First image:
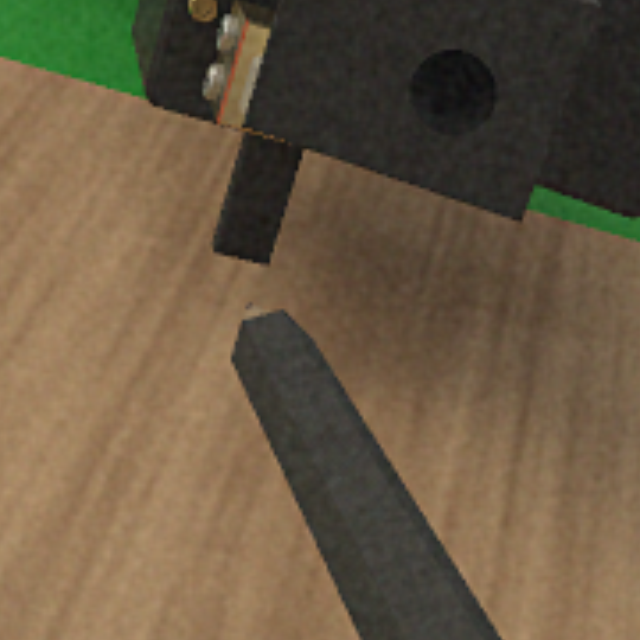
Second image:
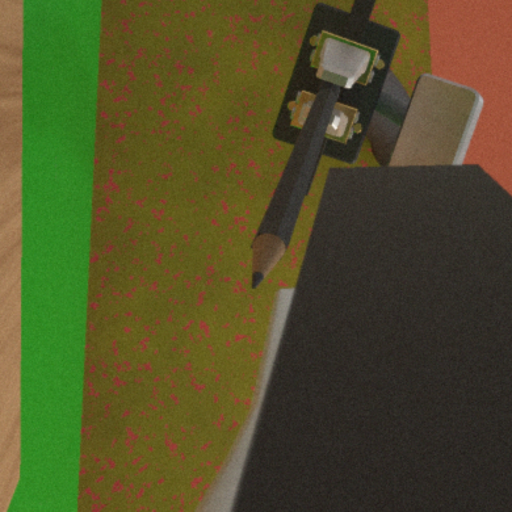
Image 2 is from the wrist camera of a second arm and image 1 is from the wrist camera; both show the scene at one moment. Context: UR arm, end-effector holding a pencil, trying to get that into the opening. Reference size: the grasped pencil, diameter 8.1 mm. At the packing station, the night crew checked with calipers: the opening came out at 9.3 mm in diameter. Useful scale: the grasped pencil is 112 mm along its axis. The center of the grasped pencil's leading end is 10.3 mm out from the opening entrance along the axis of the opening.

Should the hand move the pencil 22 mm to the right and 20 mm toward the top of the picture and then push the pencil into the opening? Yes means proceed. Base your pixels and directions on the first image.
No. Tilt the pencil's tail end 17° to the left, pivoting on its leading end. Then make that move, and guide it straight in.
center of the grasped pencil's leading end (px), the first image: x=249, y=307
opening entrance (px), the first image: x=453, y=93
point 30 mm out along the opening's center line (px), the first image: x=450, y=151
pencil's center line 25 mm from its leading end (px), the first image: x=296, y=393
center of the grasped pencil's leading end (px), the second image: x=253, y=287
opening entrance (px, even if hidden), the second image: x=396, y=232
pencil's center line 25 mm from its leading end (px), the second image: x=281, y=214
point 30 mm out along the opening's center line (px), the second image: x=387, y=189
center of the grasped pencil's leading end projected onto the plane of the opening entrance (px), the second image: x=241, y=313
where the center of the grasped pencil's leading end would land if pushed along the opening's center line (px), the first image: x=262, y=279
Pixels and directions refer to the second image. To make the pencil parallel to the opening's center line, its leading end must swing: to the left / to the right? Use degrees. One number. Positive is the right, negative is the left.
1
